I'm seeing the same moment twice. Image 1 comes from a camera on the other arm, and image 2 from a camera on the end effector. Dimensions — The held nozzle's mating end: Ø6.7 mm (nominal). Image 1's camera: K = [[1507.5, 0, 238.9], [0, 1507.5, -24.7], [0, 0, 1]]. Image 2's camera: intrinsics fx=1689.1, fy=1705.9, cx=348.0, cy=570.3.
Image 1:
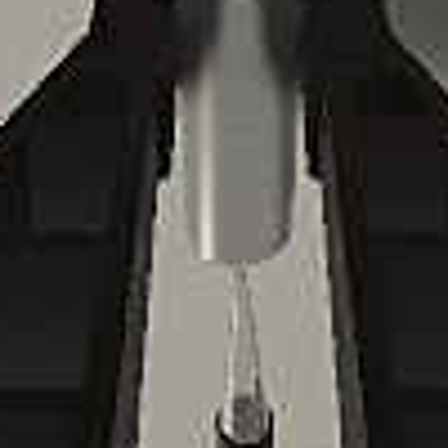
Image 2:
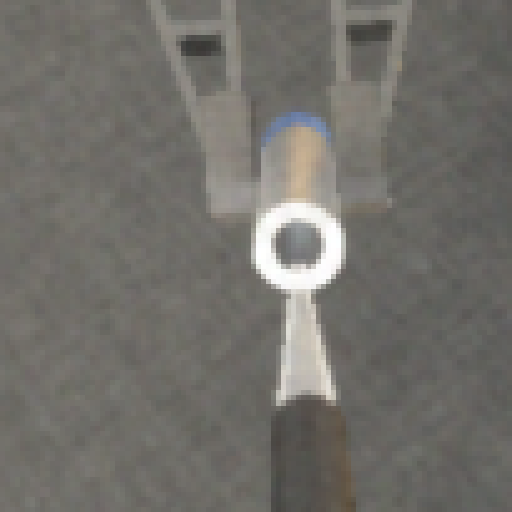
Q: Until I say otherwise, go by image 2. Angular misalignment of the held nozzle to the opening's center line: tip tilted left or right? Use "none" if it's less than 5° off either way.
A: none
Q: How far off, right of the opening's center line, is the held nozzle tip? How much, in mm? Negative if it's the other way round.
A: 0
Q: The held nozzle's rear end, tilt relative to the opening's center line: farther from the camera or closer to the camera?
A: Farther
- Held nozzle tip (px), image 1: (239, 272)
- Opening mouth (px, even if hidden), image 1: (239, 219)
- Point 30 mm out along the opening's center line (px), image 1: (239, 349)
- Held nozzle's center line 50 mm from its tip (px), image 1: (245, 432)
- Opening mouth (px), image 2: (298, 246)
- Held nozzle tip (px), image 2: (298, 267)
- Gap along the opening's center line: 11 mm
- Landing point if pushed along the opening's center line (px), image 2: (298, 243)
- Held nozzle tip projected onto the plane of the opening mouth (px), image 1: (239, 222)
